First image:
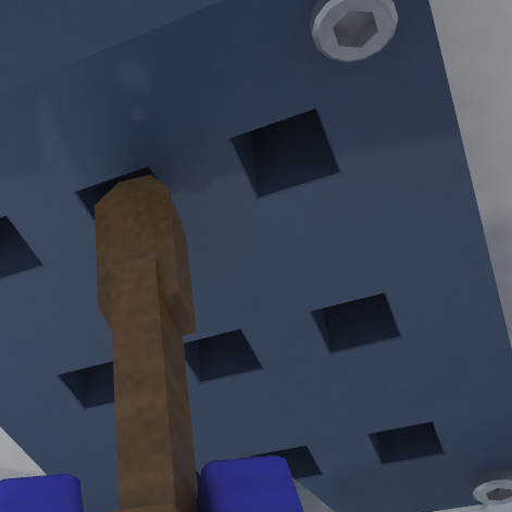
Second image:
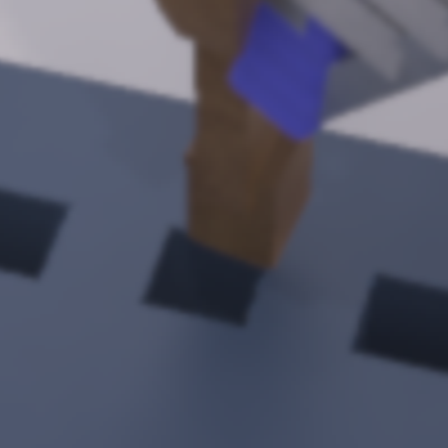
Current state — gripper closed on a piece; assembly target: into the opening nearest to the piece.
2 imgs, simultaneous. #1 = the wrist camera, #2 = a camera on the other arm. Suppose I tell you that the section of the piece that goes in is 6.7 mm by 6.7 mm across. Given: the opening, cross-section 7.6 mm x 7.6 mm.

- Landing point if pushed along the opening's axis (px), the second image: (248, 253)
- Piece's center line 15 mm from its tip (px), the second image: (250, 127)
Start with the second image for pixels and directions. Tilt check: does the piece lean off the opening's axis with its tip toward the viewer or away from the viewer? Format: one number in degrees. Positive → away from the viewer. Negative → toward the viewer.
10
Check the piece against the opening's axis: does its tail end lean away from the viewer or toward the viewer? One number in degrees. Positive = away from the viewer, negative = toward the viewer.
-10
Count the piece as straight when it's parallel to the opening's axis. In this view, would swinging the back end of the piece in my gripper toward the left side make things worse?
Yes
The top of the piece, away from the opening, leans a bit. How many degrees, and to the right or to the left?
2° to the left
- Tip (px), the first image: (138, 188)
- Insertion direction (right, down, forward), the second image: [0.01, 0.59, 0.81]
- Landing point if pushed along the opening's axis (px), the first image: (139, 180)
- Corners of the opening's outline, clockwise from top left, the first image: (75, 192), (148, 167), (180, 223), (110, 245)
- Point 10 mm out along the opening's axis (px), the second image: (211, 182)
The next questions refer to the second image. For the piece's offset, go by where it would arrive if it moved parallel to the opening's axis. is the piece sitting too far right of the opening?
yes
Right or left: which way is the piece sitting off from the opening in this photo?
right
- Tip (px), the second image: (249, 242)
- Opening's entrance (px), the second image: (206, 274)
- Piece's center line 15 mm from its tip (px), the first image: (148, 326)
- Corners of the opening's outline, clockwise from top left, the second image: (171, 225), (270, 248), (244, 325), (141, 302)
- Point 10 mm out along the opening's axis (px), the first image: (125, 283)
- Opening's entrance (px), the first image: (128, 208)
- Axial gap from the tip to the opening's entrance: 1.2 mm
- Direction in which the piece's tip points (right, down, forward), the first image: [0.00, -0.82, 0.57]
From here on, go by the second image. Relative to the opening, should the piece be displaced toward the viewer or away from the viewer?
Toward the viewer
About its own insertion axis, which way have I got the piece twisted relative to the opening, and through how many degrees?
Clockwise, through 9 degrees.
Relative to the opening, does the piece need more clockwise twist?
No.
